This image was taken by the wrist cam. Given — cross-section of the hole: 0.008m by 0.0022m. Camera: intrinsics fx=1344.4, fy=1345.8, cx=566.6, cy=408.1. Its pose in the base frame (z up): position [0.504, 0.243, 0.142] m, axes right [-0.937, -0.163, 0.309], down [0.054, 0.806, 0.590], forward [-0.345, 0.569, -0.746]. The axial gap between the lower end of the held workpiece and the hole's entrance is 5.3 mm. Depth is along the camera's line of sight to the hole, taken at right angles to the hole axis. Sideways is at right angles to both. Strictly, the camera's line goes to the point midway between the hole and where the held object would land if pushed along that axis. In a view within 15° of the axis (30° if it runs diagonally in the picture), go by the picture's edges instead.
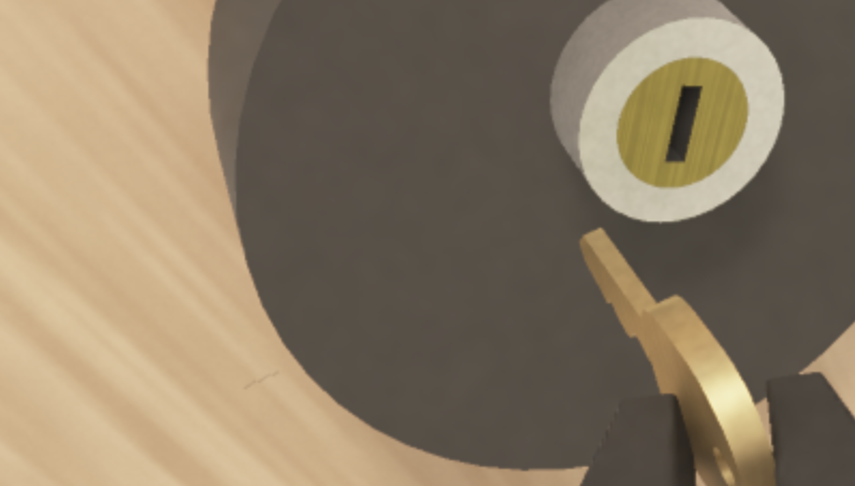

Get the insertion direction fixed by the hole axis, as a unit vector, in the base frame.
[0.00, 0.00, -1.00]

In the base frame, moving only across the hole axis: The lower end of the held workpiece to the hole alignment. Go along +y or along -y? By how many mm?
10.4 mm -y

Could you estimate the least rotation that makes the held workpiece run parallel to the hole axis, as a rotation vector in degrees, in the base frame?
[0, 2, 0]

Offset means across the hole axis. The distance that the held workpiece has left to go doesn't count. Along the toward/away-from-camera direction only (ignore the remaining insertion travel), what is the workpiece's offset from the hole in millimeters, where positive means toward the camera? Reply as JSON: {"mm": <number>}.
{"mm": -1.1}

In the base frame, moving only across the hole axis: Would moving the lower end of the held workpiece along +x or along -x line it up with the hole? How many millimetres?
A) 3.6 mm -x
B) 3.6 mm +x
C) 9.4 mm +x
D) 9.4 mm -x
D

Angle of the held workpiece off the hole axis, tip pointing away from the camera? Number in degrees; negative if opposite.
-1

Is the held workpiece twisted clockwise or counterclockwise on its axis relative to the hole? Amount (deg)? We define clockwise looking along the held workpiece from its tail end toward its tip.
26° counterclockwise

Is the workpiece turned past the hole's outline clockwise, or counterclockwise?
counterclockwise

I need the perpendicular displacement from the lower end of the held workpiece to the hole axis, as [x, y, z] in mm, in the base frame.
[-9.4, -10.4, 0.0]

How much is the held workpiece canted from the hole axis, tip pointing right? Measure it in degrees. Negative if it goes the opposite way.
-1

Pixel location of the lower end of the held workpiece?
(590, 247)

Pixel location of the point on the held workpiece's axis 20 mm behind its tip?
(673, 365)

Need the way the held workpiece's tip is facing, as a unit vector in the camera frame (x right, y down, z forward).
[-0.34, -0.59, 0.74]

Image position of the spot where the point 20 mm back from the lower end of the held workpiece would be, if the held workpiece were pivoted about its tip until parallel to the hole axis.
(667, 366)

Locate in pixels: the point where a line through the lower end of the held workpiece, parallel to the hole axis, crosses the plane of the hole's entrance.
(573, 221)

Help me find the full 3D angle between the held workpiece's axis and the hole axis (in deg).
2
